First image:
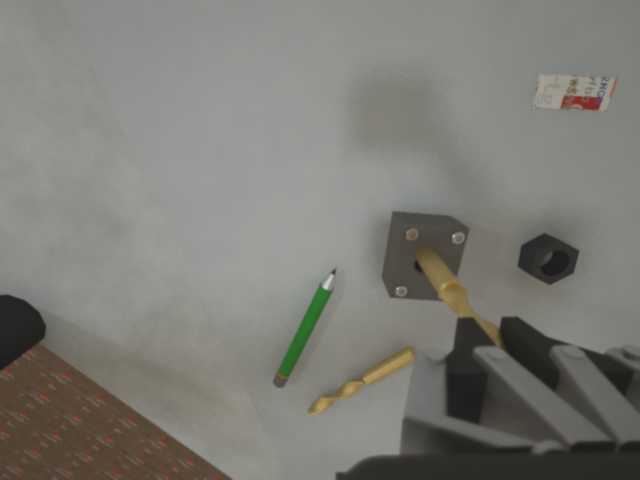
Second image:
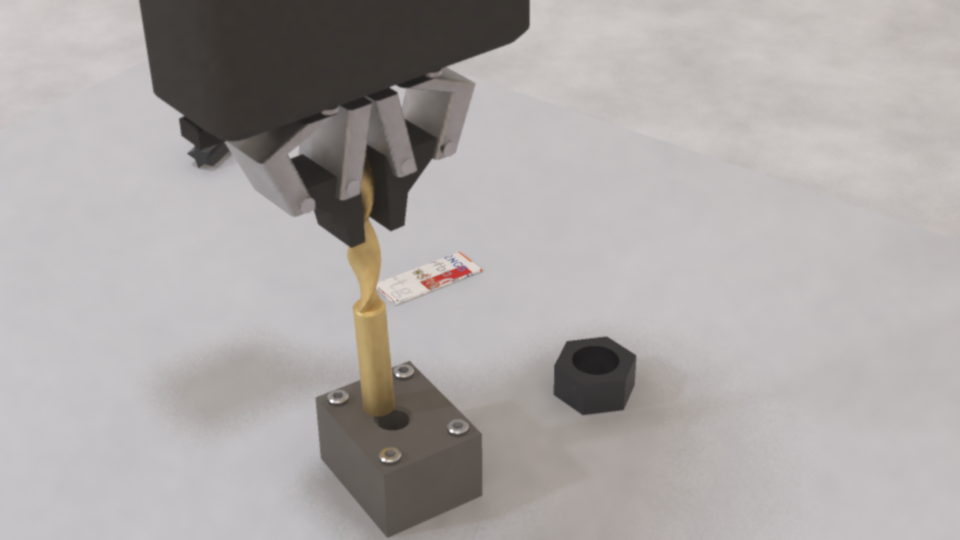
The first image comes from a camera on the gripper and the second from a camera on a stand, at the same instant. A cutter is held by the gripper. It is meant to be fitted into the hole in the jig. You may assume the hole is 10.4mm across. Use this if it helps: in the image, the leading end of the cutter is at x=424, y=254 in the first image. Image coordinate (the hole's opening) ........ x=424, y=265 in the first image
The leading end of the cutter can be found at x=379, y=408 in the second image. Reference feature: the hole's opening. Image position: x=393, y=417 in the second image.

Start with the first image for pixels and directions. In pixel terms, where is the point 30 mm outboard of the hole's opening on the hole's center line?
x=445, y=291

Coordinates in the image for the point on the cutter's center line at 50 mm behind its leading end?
x=459, y=302

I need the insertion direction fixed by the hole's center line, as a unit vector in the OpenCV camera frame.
[0.01, -0.35, 0.94]

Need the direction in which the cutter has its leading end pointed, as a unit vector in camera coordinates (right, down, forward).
[0.05, -0.35, 0.94]

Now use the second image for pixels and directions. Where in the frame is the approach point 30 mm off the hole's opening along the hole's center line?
x=389, y=342

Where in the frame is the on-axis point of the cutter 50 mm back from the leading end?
x=366, y=282

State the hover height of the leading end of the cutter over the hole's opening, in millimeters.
0.3 mm

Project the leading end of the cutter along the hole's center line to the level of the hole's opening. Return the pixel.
x=379, y=409

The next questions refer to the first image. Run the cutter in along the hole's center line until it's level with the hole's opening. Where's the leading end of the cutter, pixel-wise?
x=424, y=254

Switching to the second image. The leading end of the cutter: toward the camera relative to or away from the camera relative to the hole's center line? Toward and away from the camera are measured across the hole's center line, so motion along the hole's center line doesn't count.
away

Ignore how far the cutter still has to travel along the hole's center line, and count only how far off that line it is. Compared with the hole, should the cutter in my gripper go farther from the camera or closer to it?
It should go closer to the camera.

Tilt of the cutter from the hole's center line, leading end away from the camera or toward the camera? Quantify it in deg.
away, 1 degree

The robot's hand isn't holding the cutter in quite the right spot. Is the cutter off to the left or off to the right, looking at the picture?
It's off to the left.

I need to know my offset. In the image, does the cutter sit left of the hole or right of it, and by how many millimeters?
Left of it, 4.3 mm

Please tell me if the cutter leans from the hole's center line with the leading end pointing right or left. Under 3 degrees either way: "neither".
neither

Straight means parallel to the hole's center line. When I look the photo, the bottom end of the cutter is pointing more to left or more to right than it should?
right
